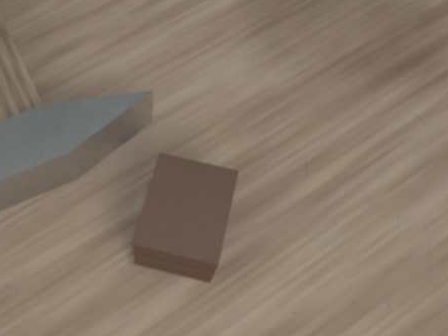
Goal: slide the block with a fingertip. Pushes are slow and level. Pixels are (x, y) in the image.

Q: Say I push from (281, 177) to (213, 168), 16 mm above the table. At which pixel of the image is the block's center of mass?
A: (185, 218)

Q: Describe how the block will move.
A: It slides, and turns counterclockwise by about 25° (seen from above).
